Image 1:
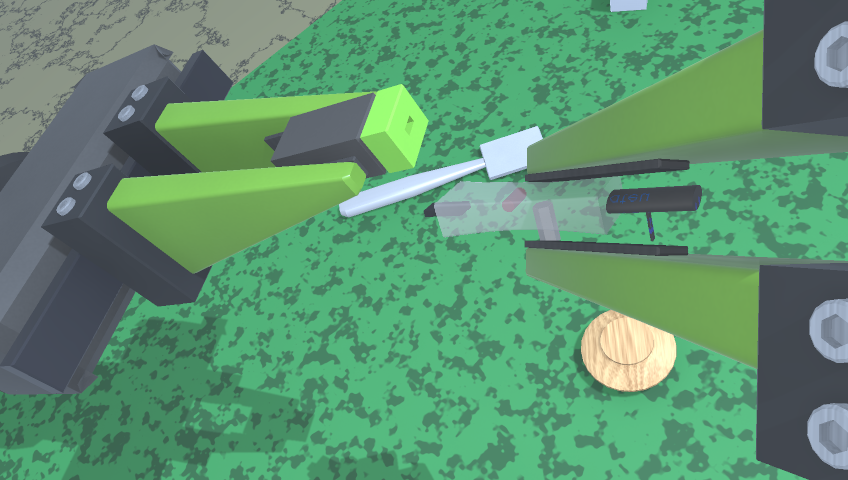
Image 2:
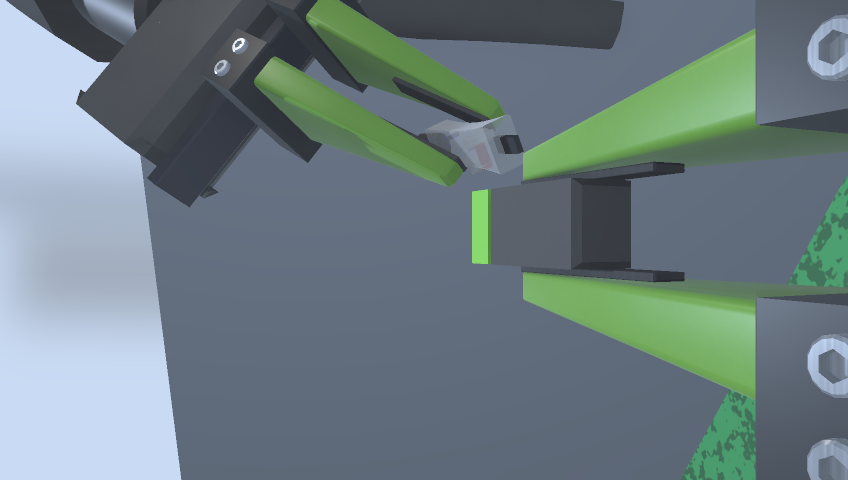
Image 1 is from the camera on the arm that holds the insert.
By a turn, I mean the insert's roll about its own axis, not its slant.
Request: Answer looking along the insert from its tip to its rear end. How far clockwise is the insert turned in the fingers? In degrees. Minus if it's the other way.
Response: +27.1
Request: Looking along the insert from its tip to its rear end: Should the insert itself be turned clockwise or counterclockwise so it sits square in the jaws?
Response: counterclockwise
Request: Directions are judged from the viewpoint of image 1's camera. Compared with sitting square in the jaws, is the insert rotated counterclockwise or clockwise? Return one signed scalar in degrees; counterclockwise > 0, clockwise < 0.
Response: +27.1
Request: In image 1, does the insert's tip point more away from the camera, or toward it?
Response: away
